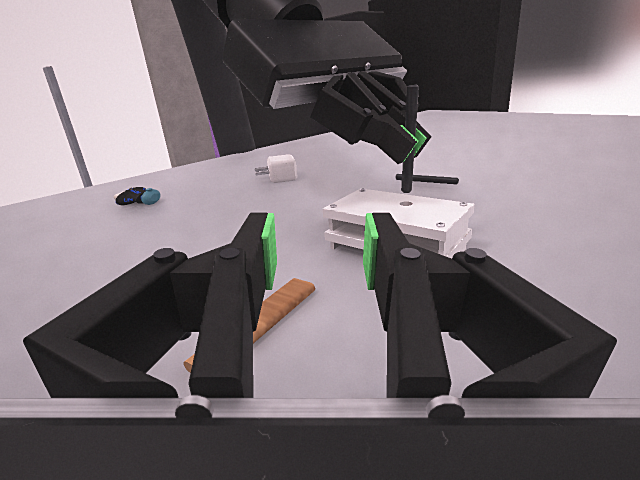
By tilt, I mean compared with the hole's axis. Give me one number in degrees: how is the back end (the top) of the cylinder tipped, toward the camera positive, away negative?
-3°
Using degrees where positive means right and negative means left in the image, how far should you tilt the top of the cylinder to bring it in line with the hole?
-3°
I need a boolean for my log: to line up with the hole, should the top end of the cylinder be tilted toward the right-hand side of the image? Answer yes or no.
no
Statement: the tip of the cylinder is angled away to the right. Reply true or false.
false
